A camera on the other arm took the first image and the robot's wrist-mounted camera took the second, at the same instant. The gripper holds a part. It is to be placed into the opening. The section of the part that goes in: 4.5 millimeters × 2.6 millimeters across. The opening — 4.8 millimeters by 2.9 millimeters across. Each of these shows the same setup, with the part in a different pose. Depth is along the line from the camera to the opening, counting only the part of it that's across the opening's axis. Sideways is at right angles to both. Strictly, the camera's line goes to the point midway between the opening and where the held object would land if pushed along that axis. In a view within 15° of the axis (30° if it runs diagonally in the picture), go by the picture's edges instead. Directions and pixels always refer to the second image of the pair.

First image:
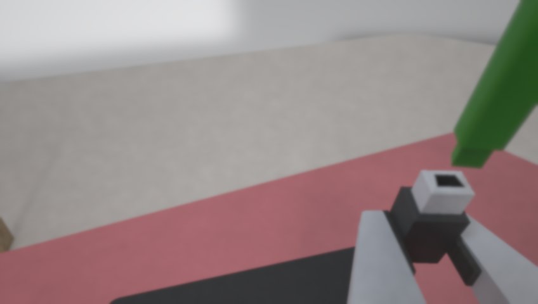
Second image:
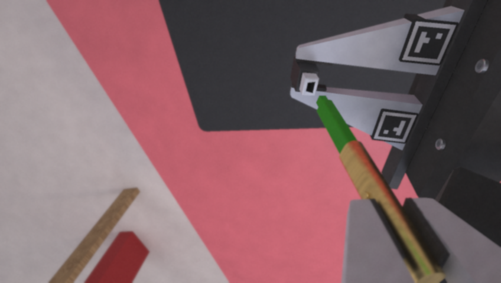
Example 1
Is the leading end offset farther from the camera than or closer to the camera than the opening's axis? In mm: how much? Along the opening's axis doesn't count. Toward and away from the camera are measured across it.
3.2 mm farther
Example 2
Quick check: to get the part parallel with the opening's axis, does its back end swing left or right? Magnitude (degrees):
1.3° left
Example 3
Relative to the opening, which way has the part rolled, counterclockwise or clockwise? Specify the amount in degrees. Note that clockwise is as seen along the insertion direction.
9.1° clockwise
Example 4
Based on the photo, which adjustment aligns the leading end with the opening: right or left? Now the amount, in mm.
1.3 mm left

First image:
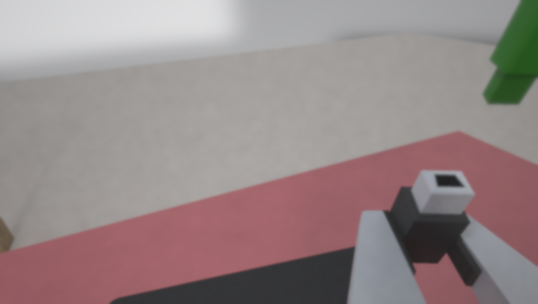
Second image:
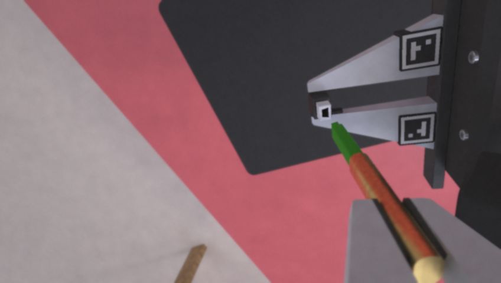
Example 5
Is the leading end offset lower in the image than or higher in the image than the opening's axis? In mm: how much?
0.1 mm higher
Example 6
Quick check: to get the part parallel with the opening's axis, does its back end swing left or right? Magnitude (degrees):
0.1° right
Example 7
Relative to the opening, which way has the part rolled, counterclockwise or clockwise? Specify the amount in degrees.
0.0°
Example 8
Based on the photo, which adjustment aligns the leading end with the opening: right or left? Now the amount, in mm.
0.1 mm left
